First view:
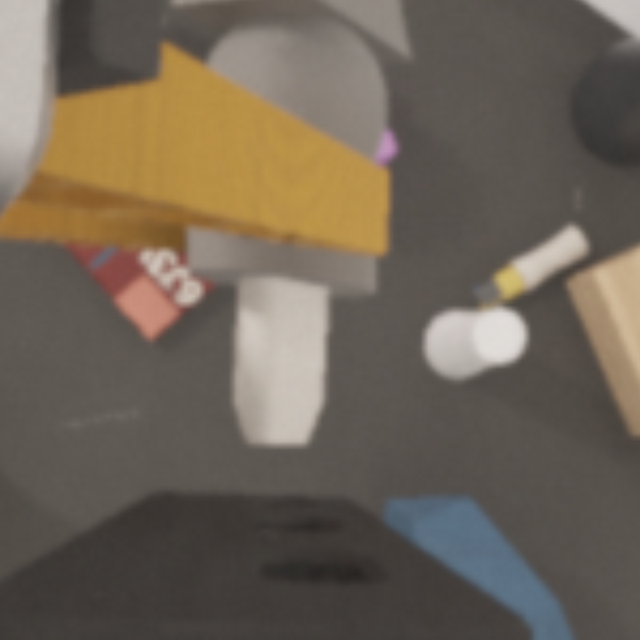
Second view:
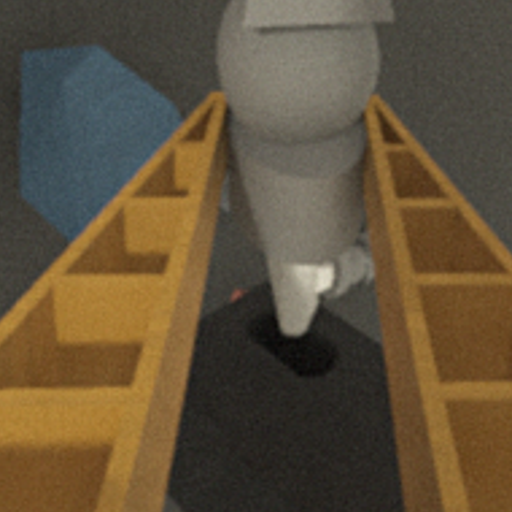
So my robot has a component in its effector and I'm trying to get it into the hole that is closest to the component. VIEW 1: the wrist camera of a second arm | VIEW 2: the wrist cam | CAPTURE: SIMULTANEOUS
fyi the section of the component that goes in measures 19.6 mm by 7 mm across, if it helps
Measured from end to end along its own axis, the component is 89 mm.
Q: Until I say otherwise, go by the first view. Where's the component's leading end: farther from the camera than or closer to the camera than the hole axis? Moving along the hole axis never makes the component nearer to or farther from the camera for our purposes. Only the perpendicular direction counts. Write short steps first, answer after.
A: The first view: tip at [277, 443], hole at [285, 501]
The second view: tip at [289, 309], hole at [288, 339]
Let g be the gap along the axis, d the offset away from the first view's camera, and s the offset to the right in the first view
s ≈ -1.6 mm
In the first view it looks 8.9 mm out along the axis: 1.0 g + 0.06 d = 8.9
In the second view it looks 0.3 mm across the axis (right is positive): -0.63 d + 0.78 s = 0.3
Solving: g = 9.0 mm, d = -2.5 mm
Answer: Closer

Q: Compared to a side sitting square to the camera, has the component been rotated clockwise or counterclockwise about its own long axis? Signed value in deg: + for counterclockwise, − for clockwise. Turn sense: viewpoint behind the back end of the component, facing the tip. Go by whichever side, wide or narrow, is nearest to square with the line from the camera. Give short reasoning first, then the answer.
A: Across its tip, its midline runs from [264, 441] to [290, 444]
Square to the camera, that would run from [262, 442] to [292, 443]
So it's rolled about 31° clockwise
Answer: -31

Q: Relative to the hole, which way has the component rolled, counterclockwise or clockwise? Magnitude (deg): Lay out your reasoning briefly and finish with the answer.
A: Across its tip, its midline runs from [264, 441] to [290, 444]
Matched to the hole, that would run from [262, 442] to [292, 443]
So it's rolled about 32° clockwise
Answer: 32° clockwise

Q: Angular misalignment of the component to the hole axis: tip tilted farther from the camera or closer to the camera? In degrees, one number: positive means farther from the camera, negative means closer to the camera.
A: 3

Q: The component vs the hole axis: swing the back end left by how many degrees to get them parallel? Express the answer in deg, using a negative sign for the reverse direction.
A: 1

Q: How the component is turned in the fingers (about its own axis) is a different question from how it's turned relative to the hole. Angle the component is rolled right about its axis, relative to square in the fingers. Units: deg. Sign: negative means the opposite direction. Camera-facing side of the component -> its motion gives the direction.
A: 11

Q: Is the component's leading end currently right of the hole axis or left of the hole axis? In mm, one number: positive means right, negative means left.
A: -1.6
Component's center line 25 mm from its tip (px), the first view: [285, 280]
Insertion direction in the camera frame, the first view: [-0.04, 1.00, -0.01]
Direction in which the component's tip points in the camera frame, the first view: [-0.05, 1.00, 0.04]
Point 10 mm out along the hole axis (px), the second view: [288, 294]
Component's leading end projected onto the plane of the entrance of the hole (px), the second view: [290, 350]
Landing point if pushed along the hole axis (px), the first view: [275, 501]
